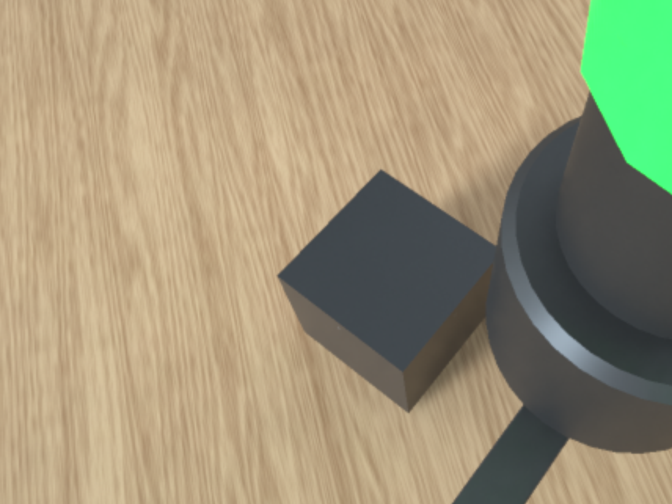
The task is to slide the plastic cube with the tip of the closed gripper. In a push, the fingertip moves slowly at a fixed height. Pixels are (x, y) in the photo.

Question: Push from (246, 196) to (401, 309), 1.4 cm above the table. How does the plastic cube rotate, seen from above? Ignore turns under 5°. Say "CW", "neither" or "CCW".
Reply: neither
